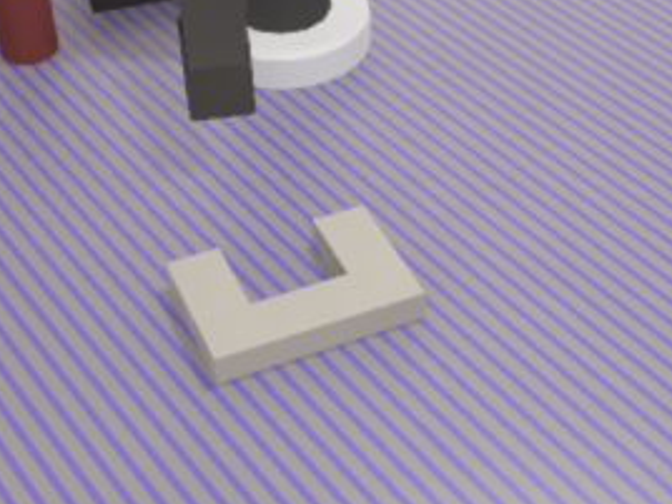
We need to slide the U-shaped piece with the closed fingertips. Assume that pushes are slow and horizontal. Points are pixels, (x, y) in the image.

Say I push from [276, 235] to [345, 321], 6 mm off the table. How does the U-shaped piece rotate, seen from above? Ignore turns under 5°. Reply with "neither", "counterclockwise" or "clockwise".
clockwise
